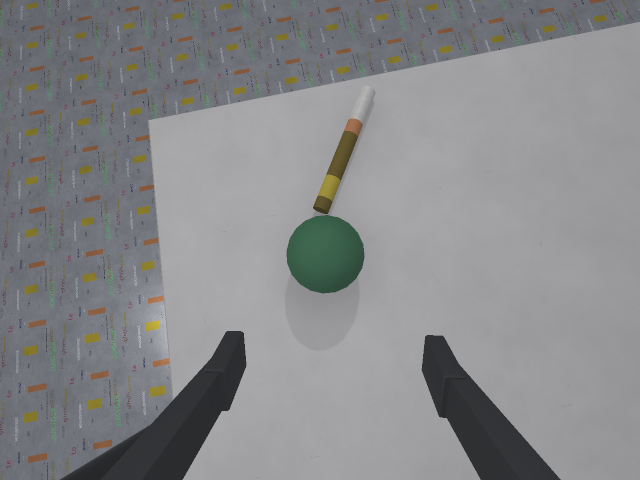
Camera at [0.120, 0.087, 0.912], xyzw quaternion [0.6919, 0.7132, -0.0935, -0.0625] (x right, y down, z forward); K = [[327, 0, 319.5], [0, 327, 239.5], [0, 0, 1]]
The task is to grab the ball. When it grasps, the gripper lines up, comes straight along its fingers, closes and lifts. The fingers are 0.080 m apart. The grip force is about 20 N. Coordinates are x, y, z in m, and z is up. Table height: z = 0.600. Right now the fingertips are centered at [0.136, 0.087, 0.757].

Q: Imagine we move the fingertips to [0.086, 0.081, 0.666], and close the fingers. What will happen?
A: The fingers miss it, and close on air.

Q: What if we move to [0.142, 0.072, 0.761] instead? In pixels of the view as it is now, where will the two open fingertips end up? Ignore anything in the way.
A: [208, 362] and [390, 367]

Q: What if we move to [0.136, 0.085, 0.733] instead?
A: [252, 344] and [406, 347]
